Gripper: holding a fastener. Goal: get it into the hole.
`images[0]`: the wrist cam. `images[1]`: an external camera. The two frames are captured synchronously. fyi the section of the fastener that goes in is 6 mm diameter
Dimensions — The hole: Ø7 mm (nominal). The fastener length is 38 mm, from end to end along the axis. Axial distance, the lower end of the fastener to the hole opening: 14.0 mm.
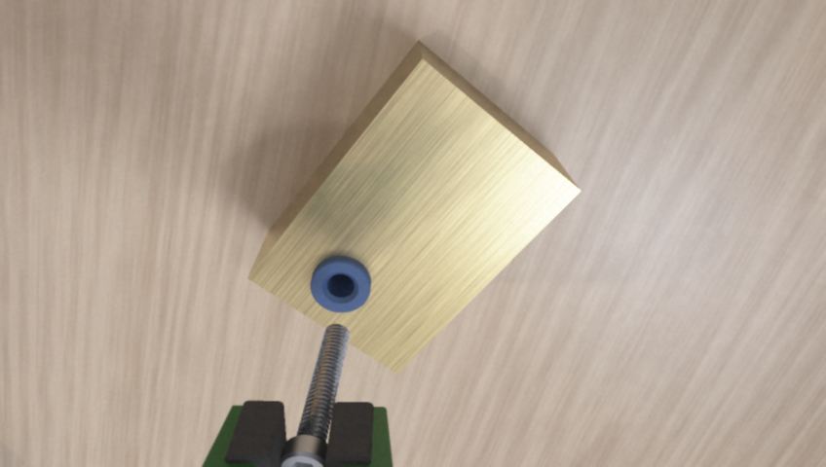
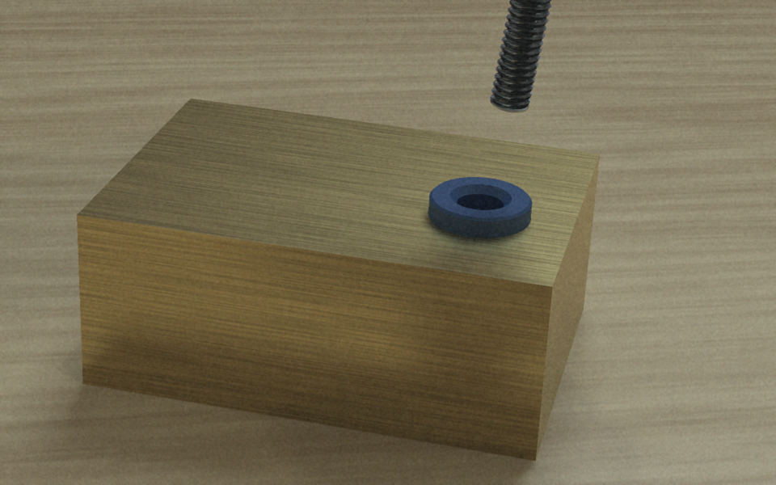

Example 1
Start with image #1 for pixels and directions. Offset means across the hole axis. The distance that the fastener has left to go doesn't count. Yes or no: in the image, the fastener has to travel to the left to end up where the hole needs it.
Yes
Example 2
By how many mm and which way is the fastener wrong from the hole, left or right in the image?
1 mm right
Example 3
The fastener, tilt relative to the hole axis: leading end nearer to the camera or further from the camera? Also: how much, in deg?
Nearer, 6 deg
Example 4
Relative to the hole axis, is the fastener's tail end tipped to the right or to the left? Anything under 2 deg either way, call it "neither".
Left
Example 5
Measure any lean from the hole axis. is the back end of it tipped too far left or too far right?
left
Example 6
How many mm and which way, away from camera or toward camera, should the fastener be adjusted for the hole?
4 mm toward the camera.
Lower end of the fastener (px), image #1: (337, 332)
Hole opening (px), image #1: (340, 288)
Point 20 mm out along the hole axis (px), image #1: (332, 334)
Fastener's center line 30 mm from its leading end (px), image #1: (312, 434)
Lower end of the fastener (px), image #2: (509, 105)
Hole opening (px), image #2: (480, 196)
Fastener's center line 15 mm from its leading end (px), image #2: (529, 8)
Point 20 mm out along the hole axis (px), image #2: (490, 69)
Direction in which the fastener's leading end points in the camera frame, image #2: [-0.16, 0.87, 0.46]
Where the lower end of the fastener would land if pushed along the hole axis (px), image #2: (502, 192)
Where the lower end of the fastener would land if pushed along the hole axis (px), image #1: (342, 300)
